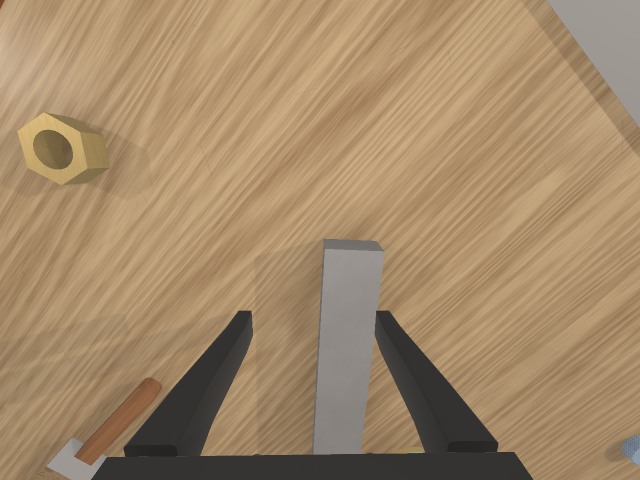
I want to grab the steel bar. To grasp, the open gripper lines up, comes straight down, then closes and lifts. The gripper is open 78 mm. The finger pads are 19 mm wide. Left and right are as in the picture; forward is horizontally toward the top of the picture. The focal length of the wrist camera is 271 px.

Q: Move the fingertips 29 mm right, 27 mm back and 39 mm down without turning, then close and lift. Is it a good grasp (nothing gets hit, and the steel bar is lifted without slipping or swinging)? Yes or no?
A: No

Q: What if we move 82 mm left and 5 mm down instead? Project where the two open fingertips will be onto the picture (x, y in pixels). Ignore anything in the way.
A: [125, 319] and [247, 319]

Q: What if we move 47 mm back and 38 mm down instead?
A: [266, 347] and [362, 347]

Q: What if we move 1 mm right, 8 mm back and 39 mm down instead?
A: [265, 304] and [365, 304]

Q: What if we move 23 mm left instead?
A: [215, 324] and [338, 323]
